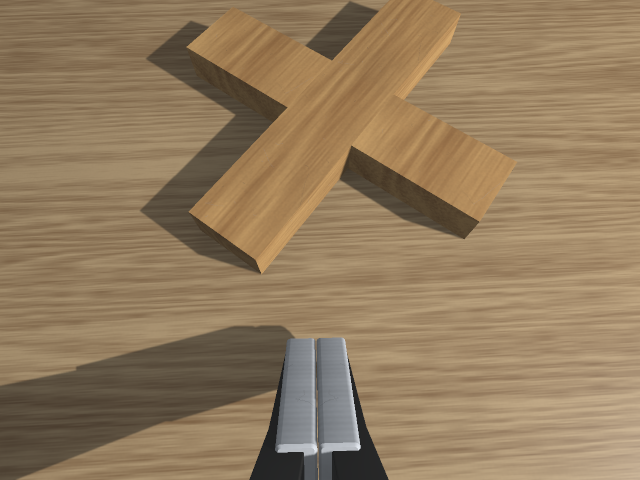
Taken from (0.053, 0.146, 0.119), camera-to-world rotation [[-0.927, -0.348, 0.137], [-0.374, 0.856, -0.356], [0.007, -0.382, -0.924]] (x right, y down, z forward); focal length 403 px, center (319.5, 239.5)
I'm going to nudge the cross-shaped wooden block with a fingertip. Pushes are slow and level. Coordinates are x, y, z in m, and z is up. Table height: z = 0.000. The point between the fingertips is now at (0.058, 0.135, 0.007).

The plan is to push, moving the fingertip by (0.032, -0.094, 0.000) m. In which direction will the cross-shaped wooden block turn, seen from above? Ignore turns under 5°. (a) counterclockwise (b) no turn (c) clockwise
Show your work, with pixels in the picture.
The push goes from (316, 358) to (331, 74).
In the picture, it goes mostly up.
The center of mass is at (340, 114).
The push's line passes left of the center of mass.
Pushing up, left of the center of mass, turns it clockwise.
Answer: c

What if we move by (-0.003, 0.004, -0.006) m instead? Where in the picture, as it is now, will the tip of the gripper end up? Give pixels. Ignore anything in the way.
(321, 378)

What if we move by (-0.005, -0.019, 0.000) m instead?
(356, 301)
